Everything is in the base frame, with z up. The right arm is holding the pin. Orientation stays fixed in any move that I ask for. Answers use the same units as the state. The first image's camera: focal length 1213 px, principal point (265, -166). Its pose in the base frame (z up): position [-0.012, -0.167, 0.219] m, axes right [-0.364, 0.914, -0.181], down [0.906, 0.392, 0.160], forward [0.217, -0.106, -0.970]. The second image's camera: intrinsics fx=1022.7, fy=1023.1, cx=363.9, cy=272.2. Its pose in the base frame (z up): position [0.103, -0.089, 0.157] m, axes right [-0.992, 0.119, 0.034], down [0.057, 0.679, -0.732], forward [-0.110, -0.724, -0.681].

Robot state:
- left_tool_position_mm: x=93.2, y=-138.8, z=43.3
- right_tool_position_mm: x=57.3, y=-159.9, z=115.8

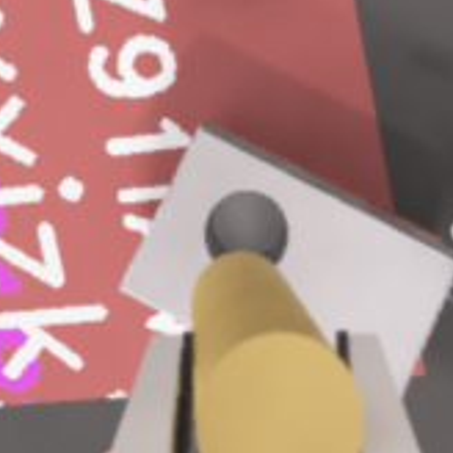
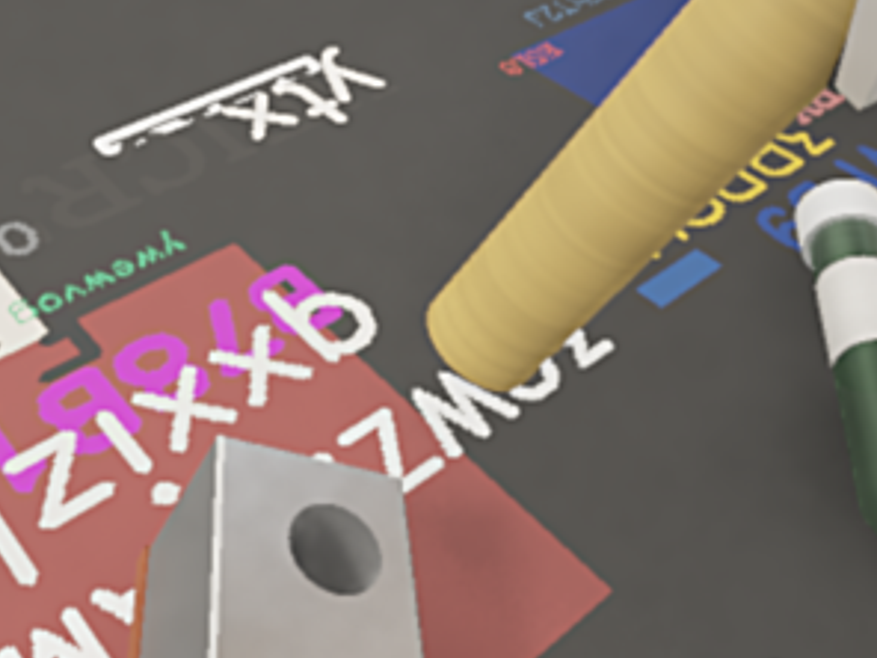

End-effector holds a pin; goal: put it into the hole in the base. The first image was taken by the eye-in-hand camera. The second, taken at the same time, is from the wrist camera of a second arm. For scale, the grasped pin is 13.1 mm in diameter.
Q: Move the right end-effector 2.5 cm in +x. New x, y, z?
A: x=82.3, y=-159.9, z=115.8
